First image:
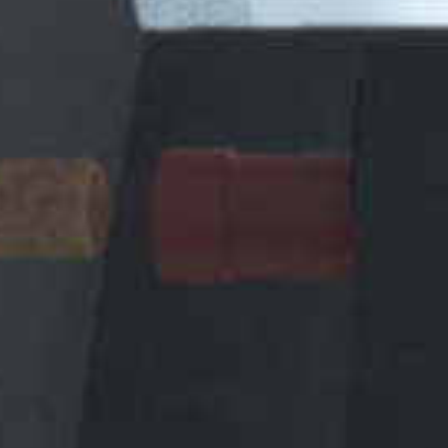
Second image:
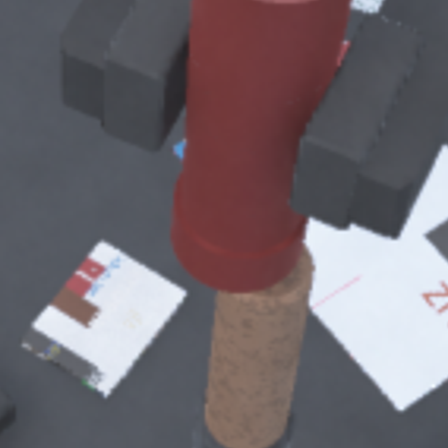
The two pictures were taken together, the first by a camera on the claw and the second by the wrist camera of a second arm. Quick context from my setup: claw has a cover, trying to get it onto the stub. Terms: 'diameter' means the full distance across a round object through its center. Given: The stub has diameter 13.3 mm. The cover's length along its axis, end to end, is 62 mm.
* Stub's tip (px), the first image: (99, 208)
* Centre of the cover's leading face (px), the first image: (166, 215)
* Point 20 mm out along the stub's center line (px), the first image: (247, 208)
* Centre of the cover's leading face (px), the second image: (237, 236)
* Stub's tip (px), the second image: (268, 262)
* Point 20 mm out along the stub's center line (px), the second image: (279, 185)
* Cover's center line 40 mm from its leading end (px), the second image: (262, 59)
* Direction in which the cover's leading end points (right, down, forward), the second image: [-0.04, 0.45, 0.89]
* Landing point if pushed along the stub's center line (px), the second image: (234, 266)
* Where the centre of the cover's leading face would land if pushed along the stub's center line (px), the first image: (108, 215)
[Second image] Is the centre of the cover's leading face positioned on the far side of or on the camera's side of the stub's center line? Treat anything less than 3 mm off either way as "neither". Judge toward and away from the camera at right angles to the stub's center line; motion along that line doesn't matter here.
neither
